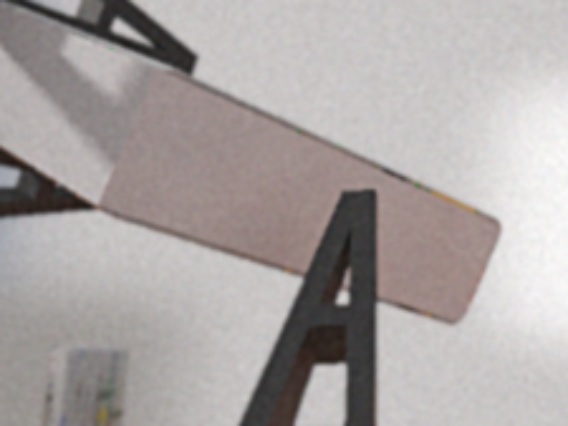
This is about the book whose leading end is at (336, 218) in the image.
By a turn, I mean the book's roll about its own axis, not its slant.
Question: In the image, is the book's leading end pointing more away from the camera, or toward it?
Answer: Toward
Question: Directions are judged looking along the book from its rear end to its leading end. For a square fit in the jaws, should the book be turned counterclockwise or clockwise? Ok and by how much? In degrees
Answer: Clockwise, 4.2 degrees
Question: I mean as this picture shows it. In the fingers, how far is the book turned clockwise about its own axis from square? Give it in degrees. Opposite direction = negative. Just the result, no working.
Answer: 4.2
